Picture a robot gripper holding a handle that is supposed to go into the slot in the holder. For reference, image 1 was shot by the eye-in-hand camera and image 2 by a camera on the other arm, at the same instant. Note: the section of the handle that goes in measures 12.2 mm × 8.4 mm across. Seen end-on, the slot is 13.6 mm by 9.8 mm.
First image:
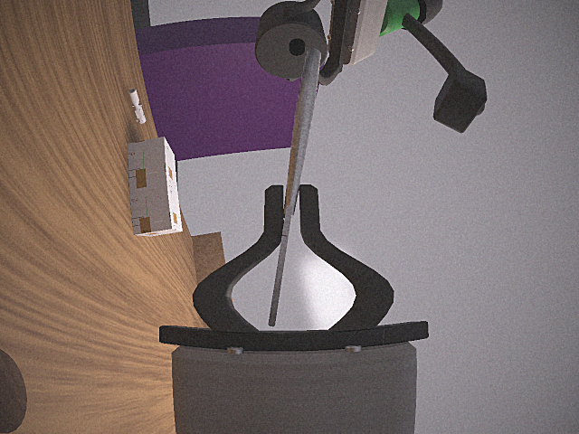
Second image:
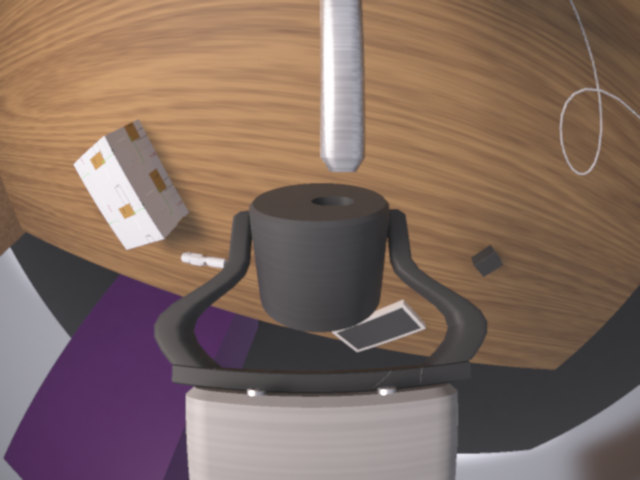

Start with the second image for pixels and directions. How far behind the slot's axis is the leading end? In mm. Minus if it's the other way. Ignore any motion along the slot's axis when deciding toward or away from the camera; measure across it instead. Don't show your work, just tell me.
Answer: -9.0
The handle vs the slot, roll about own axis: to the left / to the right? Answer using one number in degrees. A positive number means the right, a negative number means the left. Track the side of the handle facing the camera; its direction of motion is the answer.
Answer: -4
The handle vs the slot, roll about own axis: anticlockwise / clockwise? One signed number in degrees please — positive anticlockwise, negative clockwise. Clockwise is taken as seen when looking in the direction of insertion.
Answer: -4
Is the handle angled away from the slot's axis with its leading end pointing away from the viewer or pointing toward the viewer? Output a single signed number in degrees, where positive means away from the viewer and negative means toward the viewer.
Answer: -9
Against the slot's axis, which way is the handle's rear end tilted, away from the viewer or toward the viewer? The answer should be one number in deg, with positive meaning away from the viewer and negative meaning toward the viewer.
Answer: 9
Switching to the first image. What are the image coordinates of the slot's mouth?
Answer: x=297, y=47
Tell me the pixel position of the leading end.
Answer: x=313, y=53
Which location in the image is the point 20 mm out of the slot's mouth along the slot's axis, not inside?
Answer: x=298, y=64
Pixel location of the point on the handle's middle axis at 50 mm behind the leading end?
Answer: x=304, y=109
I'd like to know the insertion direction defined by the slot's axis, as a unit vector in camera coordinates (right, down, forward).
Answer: [-0.01, -0.94, 0.35]
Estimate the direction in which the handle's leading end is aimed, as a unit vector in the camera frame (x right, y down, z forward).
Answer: [0.14, -0.93, 0.35]
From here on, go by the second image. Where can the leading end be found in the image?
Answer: x=342, y=171
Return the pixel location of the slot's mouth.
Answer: x=332, y=200
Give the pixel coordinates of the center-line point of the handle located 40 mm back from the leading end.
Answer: x=341, y=35
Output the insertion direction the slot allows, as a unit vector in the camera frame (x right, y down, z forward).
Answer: [0.01, 0.90, 0.44]
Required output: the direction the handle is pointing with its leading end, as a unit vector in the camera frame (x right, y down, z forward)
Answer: [0.00, 0.96, 0.29]
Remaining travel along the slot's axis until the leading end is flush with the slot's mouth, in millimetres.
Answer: 11.2 mm
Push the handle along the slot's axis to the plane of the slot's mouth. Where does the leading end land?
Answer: x=342, y=210
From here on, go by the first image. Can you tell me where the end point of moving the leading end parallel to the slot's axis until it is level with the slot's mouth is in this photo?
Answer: x=312, y=44
